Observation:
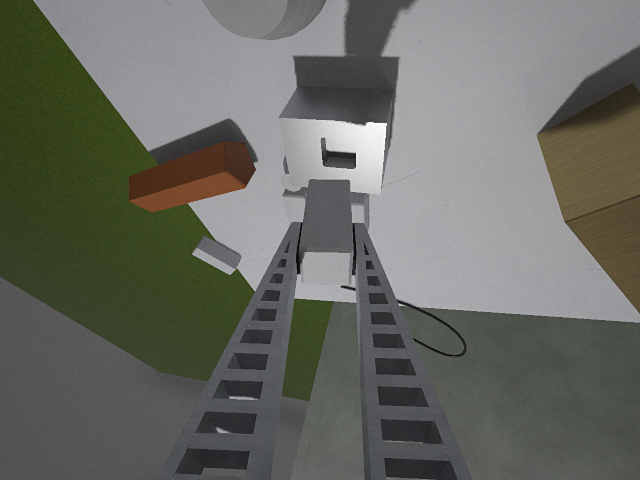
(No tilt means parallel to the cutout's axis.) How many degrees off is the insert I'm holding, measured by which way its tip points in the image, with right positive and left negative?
-8°

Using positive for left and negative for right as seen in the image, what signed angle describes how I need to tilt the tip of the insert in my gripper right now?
-8°

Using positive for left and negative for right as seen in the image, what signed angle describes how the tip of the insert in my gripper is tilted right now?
8°

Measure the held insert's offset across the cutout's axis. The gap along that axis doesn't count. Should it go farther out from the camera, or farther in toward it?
Farther out from the camera, 7.5 mm.

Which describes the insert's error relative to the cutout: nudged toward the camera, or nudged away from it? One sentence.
It's nudged toward the camera.

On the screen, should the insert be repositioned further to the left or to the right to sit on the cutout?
It should be repositioned further to the left.

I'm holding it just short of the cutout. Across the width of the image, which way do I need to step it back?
To the left.

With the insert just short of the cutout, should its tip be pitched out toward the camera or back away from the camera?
Out toward the camera
